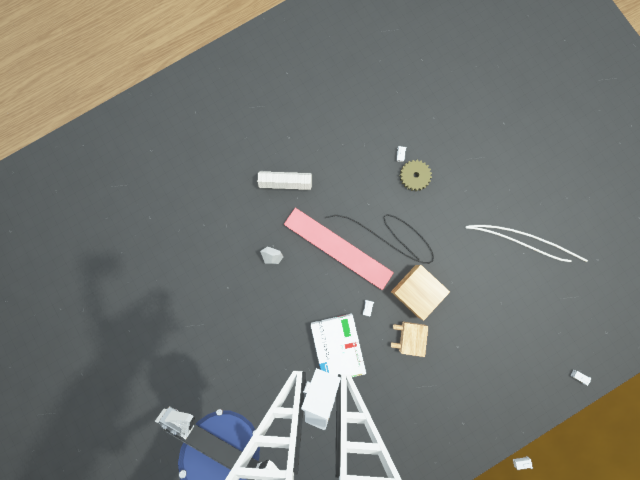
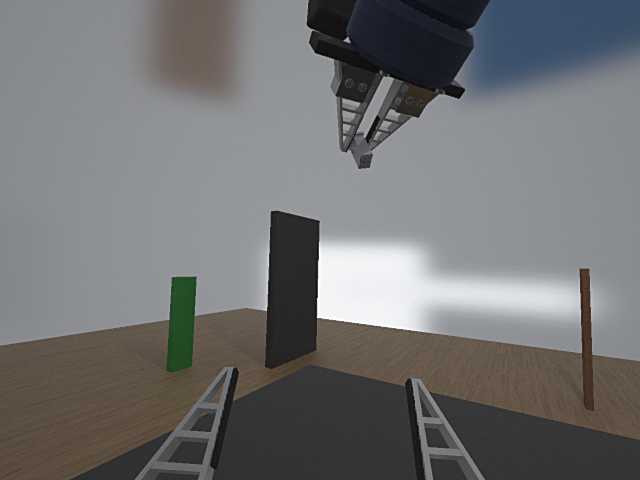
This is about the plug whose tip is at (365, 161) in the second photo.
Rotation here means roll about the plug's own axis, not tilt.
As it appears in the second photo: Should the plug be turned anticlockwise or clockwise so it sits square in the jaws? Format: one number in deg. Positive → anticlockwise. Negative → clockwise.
-17
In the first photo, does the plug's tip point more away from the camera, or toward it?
Away
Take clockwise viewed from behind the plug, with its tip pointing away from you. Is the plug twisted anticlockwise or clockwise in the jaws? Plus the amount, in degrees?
Clockwise, 17°
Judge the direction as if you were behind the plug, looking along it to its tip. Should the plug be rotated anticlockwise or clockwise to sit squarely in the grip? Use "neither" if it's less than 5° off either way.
Anticlockwise
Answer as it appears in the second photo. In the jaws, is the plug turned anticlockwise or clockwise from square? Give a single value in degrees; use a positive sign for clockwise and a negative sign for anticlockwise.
-17
